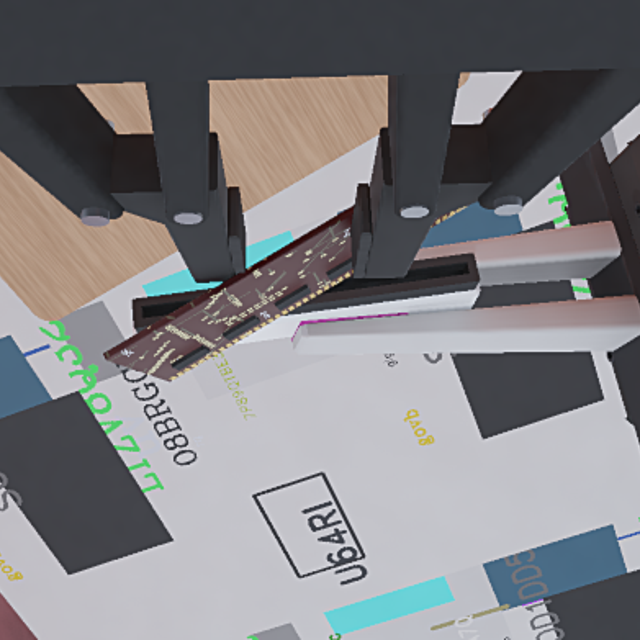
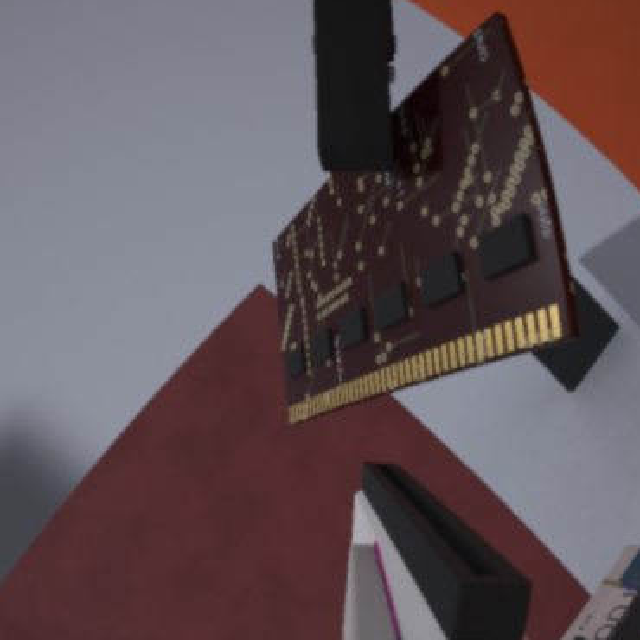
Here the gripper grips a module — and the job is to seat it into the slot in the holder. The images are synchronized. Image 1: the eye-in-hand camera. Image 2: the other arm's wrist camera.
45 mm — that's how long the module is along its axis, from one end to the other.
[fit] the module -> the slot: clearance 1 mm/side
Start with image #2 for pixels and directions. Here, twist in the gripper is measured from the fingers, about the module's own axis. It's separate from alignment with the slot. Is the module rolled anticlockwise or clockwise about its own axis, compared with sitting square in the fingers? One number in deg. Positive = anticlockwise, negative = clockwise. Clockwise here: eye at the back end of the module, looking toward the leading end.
28
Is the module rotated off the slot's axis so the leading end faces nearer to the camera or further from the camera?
Nearer
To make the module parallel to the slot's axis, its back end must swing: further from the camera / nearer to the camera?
Nearer
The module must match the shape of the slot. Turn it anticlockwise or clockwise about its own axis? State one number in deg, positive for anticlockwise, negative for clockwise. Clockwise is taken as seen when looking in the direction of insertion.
-21
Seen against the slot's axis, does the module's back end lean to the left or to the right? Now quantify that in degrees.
Left, 8°
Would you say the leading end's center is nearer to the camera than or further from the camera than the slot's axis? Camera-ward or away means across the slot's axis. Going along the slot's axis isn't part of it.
Nearer
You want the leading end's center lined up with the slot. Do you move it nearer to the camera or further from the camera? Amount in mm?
Further, 3.4 mm
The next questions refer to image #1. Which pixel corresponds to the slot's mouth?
(305, 289)
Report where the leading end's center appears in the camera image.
(319, 290)
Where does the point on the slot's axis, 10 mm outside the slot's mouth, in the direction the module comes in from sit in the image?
(306, 276)
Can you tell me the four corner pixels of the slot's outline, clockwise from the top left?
(142, 305), (465, 262), (468, 273), (143, 318)
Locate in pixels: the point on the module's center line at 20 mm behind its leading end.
(308, 273)
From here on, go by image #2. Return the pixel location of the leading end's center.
(383, 394)
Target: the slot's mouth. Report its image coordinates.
(414, 497)
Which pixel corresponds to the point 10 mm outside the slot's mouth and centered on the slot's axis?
(418, 440)
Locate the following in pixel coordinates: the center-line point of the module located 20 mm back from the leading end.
(370, 280)
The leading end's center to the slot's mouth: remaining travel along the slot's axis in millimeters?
17.5 mm
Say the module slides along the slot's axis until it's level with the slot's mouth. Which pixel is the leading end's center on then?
(377, 497)
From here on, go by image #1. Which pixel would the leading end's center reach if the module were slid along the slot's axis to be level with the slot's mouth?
(318, 312)
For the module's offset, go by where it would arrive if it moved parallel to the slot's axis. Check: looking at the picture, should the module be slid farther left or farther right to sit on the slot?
Farther left
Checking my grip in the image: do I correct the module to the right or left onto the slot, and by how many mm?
Left, 3.5 mm
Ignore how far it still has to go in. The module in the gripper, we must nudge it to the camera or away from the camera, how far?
Away from the camera, 6.3 mm.
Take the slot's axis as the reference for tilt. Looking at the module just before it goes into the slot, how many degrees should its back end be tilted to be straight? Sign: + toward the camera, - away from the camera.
-9°
